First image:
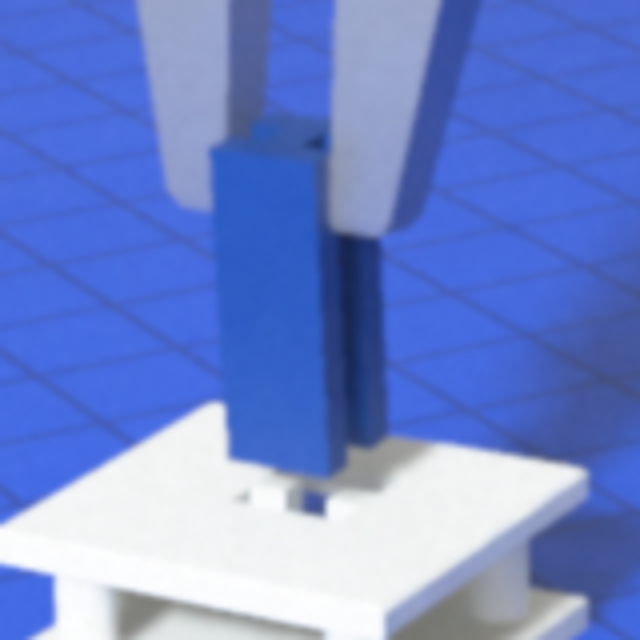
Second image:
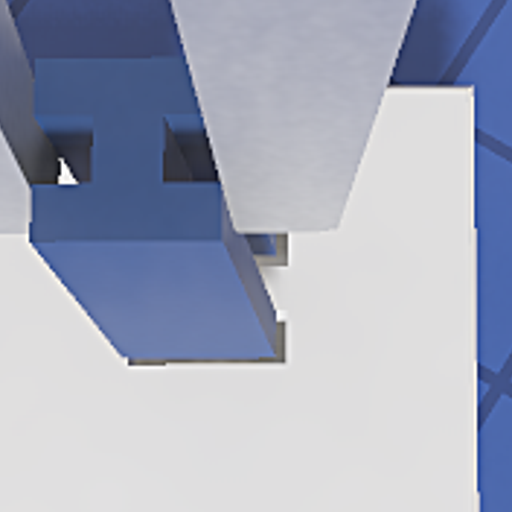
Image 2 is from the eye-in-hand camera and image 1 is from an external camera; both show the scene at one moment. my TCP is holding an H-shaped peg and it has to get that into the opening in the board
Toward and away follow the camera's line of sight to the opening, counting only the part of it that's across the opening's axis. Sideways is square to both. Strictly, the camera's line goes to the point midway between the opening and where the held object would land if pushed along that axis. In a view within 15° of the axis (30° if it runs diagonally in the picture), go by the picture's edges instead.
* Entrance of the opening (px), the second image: (208, 288)
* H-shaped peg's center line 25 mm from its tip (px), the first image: (293, 160)
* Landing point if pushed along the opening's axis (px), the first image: (309, 493)
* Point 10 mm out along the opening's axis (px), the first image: (311, 376)
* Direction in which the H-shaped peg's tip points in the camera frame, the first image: [0.09, 0.90, 0.43]
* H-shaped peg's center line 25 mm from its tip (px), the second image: (134, 160)
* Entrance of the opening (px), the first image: (315, 490)
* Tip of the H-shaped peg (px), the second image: (200, 283)
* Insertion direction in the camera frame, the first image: [0.06, 0.91, 0.40]

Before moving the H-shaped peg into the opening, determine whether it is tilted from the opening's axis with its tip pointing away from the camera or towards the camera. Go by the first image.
Away

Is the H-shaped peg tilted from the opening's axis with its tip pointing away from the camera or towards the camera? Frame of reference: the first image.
Away
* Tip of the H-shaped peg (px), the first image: (308, 448)

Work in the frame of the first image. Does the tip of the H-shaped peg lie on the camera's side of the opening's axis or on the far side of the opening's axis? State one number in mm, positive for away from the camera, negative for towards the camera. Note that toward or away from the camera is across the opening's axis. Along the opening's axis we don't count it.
-0.8

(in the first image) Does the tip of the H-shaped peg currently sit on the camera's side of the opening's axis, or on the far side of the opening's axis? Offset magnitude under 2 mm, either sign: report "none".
none
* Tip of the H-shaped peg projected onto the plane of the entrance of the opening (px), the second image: (208, 301)

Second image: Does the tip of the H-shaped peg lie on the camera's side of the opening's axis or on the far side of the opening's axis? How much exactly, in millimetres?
Camera's side, 0.8 mm

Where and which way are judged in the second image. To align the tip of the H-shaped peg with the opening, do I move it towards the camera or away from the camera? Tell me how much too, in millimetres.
Away, 0.8 mm

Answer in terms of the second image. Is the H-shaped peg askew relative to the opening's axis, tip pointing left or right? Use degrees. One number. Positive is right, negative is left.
+1
